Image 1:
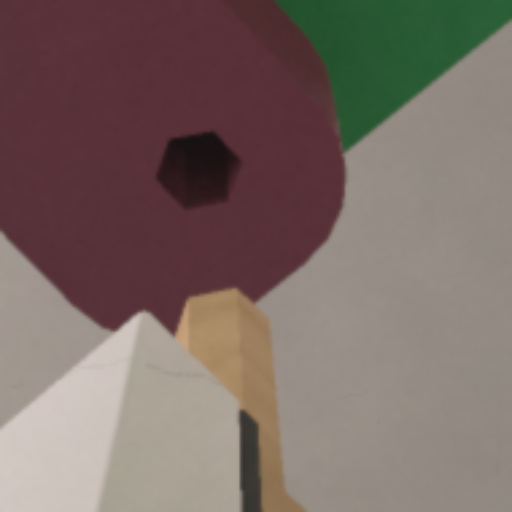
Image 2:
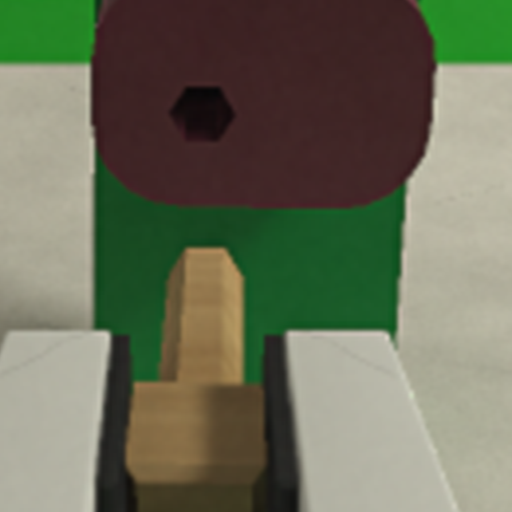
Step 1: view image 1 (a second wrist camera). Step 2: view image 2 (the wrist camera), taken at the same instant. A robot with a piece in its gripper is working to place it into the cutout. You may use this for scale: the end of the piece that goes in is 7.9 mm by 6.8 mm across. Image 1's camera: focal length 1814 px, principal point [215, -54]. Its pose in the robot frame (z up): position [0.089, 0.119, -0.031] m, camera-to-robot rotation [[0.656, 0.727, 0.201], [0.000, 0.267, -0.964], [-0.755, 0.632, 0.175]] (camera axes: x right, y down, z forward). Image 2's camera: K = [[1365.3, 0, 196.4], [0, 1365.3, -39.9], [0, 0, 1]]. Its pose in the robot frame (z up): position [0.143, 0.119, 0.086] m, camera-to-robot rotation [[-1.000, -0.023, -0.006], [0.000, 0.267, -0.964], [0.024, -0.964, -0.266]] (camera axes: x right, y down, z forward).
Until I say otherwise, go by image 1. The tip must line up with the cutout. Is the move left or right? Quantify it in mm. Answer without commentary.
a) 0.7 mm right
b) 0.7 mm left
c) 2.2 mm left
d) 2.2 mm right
c

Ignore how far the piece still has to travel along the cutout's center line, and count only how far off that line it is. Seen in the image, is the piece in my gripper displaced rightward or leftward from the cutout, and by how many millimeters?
Rightward, 2.2 mm

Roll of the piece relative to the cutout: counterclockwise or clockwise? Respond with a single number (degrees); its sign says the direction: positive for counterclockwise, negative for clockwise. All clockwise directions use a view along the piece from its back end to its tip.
+1.4

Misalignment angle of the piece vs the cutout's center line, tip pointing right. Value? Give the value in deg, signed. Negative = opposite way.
-0.9

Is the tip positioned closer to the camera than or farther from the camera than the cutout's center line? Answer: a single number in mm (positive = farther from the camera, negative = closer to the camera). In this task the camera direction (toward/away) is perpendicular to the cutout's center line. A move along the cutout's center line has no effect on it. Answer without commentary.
-2.3

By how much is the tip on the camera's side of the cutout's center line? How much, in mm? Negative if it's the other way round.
+2.3

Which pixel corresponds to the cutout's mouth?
[198, 170]

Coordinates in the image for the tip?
[221, 327]

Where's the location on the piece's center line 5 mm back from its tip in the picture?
[222, 358]

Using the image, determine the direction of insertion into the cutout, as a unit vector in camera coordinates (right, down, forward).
[0.00, -0.27, 0.96]

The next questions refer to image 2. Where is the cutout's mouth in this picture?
[202, 114]

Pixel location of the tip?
[205, 274]

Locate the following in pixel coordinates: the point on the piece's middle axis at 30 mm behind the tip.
[198, 442]

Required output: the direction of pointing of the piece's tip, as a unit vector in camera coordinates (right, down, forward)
[0.03, -0.26, 0.96]

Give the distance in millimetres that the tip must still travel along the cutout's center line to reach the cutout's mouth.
38.3 mm

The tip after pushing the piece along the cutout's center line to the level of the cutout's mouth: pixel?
[203, 135]

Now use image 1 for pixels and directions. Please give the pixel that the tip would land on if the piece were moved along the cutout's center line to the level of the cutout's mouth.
[220, 149]
